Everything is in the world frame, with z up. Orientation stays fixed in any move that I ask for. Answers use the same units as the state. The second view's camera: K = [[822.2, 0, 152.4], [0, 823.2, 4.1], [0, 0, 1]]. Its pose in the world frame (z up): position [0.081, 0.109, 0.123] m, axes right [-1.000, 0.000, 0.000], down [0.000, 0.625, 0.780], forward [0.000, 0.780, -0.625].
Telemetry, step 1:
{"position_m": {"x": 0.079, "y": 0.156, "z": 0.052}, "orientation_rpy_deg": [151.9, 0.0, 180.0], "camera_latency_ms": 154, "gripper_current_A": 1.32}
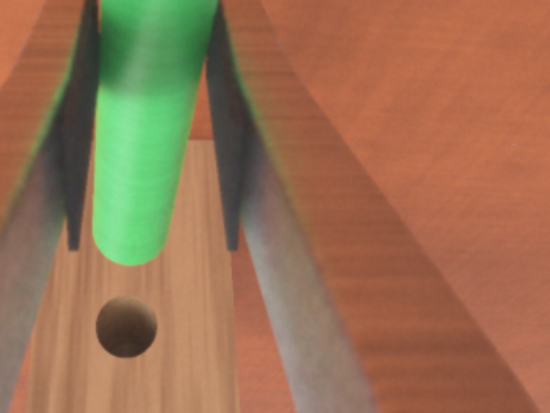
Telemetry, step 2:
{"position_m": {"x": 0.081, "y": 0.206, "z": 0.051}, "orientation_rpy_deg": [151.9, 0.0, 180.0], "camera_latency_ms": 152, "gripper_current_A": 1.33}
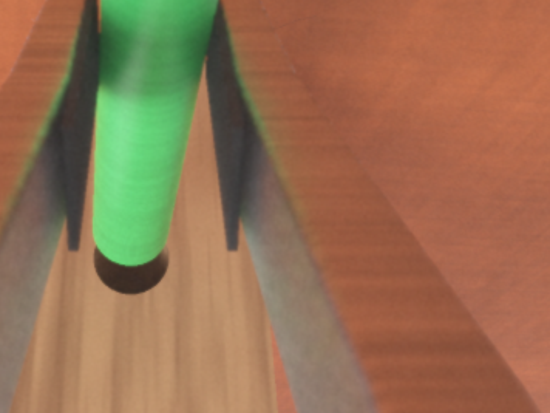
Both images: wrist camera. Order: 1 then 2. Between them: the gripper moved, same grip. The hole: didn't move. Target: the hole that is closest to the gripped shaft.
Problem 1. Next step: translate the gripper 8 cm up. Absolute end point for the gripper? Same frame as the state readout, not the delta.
{"x": 0.081, "y": 0.206, "z": 0.131}
